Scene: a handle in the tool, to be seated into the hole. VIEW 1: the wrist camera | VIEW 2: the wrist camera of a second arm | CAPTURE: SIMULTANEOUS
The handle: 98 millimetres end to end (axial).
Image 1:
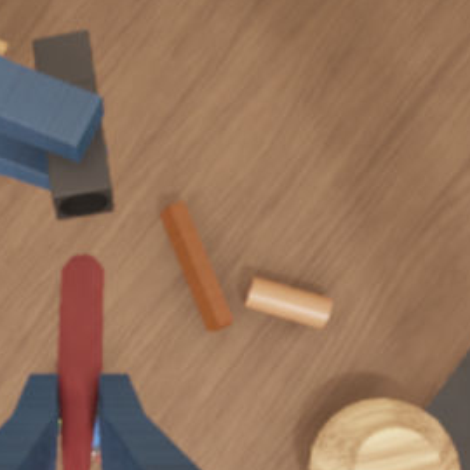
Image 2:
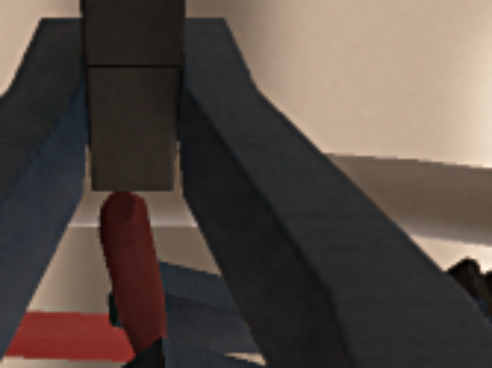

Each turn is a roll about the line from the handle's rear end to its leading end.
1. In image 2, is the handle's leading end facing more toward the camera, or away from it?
toward
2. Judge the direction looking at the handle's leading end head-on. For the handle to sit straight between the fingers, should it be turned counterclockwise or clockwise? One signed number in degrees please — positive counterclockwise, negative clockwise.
9
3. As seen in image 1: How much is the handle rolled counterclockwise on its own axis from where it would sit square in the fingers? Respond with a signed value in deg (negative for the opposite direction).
9
